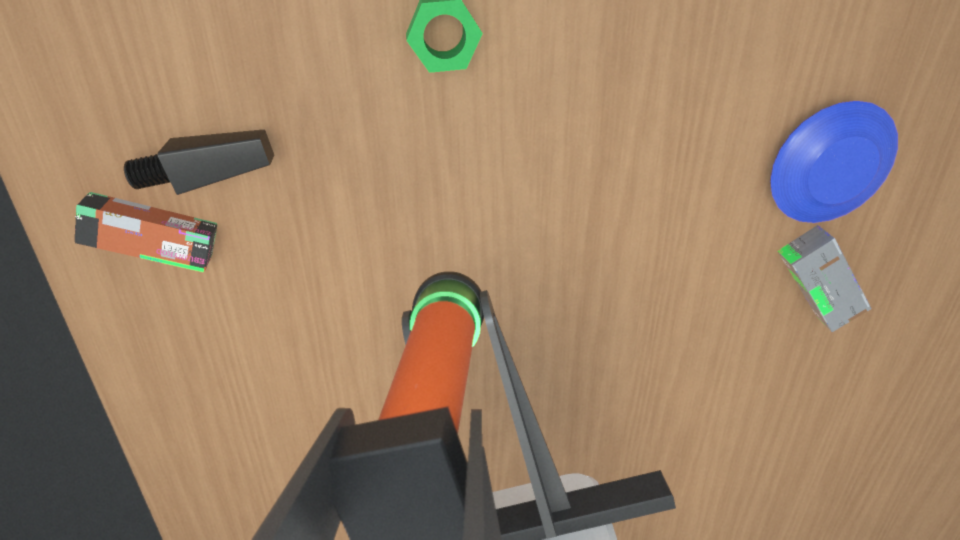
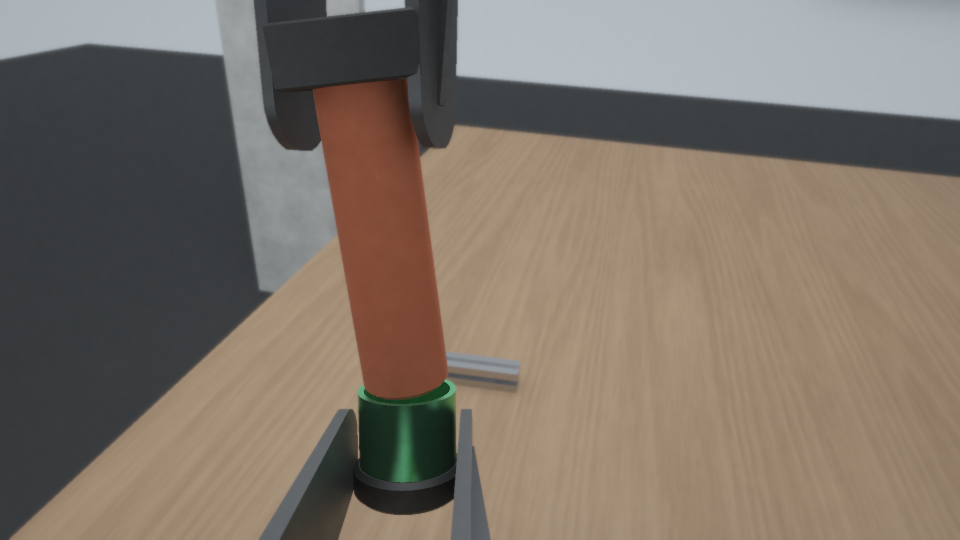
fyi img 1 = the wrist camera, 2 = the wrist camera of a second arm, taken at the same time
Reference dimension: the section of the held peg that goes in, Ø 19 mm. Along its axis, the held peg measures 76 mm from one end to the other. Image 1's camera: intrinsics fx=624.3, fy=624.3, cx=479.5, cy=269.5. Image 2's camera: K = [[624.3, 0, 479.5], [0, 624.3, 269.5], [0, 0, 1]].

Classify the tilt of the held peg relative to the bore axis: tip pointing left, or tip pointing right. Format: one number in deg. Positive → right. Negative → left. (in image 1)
1

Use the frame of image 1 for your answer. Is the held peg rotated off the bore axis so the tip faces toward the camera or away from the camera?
toward

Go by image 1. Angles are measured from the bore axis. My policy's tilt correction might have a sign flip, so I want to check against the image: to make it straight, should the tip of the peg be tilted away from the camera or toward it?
The tip should be tilted away from the camera.

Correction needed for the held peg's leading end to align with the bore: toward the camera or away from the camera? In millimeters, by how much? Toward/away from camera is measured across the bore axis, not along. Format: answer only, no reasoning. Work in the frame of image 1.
0.0 mm

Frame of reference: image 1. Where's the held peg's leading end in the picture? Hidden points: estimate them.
(444, 327)

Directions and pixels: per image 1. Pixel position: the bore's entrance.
(445, 325)

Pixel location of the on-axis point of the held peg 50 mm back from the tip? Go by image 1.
(418, 425)

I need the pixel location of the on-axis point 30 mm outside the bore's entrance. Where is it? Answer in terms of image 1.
(438, 359)

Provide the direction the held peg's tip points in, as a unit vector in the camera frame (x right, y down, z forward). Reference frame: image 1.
[0.07, -0.38, 0.92]

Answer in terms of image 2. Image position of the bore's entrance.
(407, 389)

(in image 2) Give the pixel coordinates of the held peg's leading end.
(407, 381)

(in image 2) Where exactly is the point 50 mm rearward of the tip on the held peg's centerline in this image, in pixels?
(373, 159)

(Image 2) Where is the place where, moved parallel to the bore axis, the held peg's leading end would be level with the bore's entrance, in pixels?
(407, 389)

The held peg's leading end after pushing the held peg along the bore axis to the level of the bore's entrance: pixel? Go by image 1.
(445, 325)
